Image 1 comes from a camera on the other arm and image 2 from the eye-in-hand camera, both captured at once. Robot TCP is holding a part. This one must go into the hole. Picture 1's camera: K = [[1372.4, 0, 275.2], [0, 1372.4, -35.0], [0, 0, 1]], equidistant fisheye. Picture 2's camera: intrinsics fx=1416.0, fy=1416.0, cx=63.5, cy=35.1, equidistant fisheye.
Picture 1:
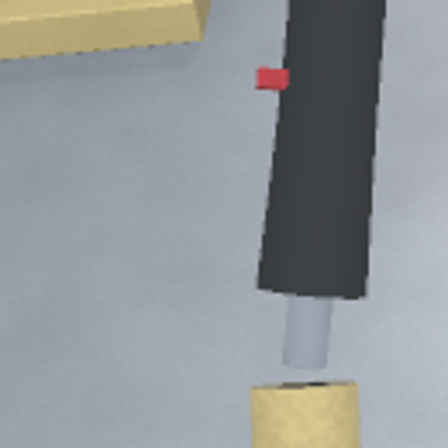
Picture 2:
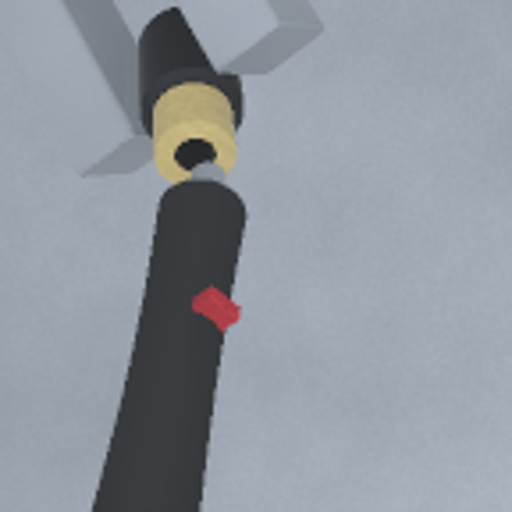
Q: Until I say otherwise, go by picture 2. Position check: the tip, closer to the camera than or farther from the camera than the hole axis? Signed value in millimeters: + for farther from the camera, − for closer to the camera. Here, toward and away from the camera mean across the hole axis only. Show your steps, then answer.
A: Picture 2: tip at (208, 175), hole at (195, 155)
Picture 1: tip at (304, 366), hole at (303, 385)
Let g be the gap along the axis, d the offset away from picture 2's camera, and s the offset to the right in picture 2
s ≈ 1.3 mm
In picture 2 it looks 2.4 mm out along the axis: 0.6 g + 0.8 d - 0.01 s = 2.4
In picture 1 it looks 1.7 mm out along the axis: 1.0 g + 0.05 d + 0.04 s = 1.7
Solving: g = 1.6 mm, d = 1.8 mm
Final answer: 1.8
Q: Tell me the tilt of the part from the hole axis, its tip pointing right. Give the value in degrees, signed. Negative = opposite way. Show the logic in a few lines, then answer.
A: Tip at (208, 175)
30 mm back along its center line: (174, 368)
If it were straight, that would be at (224, 362)
The difference has a component of 50.6 px left
At about 10.32 px/mm, that's 50.6 / 10.32 = 4.9 mm
Its back end leans asin(4.9 / 30) = 9° that way, so its tip points right
Final answer: 9
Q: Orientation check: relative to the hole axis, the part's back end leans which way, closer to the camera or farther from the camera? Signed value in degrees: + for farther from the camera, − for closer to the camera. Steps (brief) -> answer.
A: If it were straight, the part would be seen about 38° from end-on
It's seen about 40° from end-on
Its back end leans 40 - 38 = 2° farther from the camera, so its tip points closer to the camera
Final answer: 2
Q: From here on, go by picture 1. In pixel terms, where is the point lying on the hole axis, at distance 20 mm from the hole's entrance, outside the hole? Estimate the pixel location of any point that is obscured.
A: (292, 157)
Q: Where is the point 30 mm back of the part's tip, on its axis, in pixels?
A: (335, 30)
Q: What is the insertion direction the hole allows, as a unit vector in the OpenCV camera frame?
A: [0.05, 0.97, -0.24]
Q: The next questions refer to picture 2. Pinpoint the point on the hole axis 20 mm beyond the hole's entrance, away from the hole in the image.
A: (203, 271)
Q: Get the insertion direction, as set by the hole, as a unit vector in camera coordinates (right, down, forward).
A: [0.03, -0.53, 0.85]
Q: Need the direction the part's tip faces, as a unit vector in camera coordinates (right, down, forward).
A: [0.19, -0.55, 0.81]
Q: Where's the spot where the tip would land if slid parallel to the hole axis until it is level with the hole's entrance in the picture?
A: (208, 166)
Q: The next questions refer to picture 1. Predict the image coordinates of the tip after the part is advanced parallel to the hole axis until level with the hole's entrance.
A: (305, 383)
